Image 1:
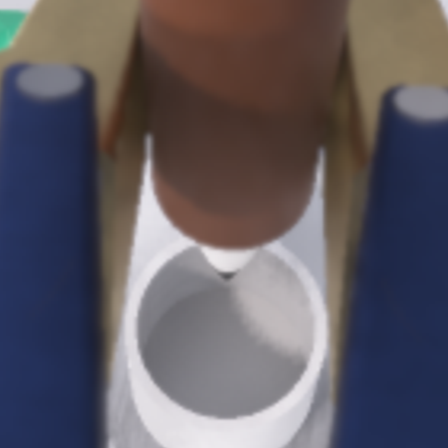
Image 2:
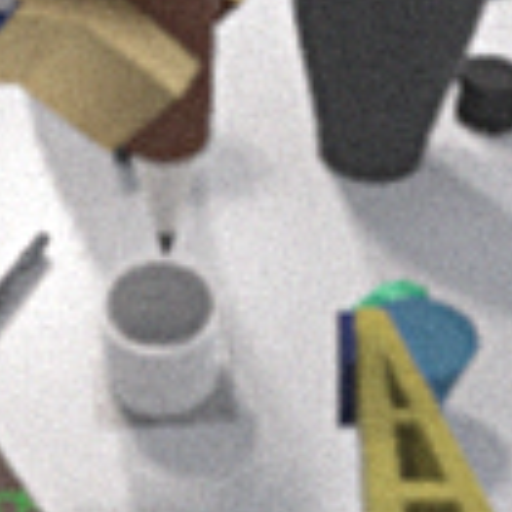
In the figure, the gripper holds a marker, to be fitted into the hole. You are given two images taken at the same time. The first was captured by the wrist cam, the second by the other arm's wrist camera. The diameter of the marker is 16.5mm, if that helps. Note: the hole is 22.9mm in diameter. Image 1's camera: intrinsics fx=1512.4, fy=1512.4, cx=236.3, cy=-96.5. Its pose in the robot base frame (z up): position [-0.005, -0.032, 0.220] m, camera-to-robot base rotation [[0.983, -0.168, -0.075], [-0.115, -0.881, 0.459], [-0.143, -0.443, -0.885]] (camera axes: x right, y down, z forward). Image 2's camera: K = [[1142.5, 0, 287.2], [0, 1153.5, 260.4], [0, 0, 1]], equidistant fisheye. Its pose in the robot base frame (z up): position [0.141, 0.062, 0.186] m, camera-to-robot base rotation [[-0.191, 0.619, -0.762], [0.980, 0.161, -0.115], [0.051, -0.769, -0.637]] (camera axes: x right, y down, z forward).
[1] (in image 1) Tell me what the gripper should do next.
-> It's lined up and straight, so slide it straight in.
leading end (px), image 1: [227, 273]
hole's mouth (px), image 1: [225, 326]
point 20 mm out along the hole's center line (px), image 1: [228, 278]
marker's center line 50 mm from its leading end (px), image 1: [237, 99]
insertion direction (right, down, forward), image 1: [-0.02, 0.52, 0.85]
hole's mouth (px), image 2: [159, 303]
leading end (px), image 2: [166, 252]
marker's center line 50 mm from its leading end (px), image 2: [166, 56]
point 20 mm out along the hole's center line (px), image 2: [158, 240]
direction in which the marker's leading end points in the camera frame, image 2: [-0.08, 0.64, 0.77]
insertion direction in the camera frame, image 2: [-0.08, 0.64, 0.77]
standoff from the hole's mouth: 17 mm
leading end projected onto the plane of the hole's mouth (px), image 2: [166, 304]
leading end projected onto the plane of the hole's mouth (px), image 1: [224, 314]
